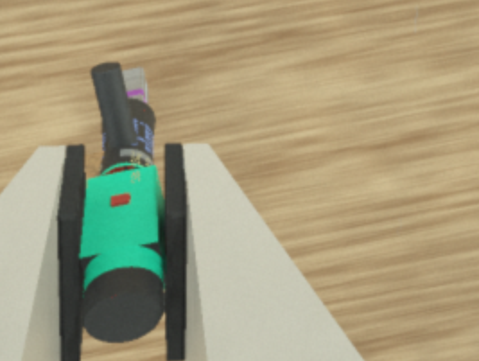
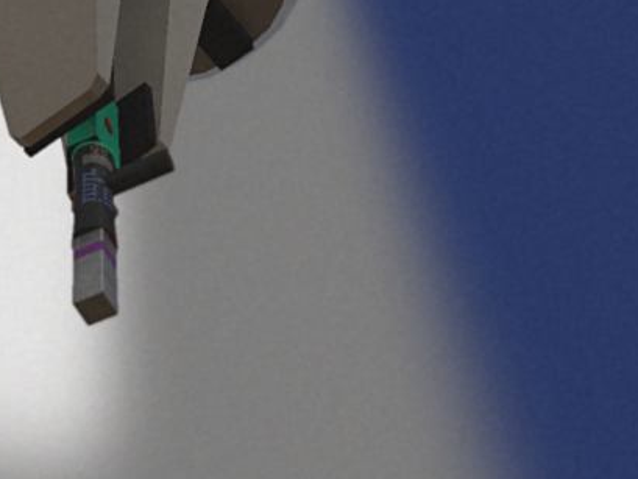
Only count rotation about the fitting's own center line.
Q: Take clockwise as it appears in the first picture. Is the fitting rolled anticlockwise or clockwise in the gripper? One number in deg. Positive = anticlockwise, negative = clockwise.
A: +11.7
